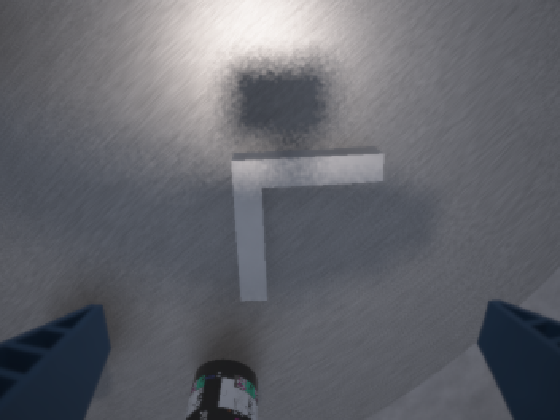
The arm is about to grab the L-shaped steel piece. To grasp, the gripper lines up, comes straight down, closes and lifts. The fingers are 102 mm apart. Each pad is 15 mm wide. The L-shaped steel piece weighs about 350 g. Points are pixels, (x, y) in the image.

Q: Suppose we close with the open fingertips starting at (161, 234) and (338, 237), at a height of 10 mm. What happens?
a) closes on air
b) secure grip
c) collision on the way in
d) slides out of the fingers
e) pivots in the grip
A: b
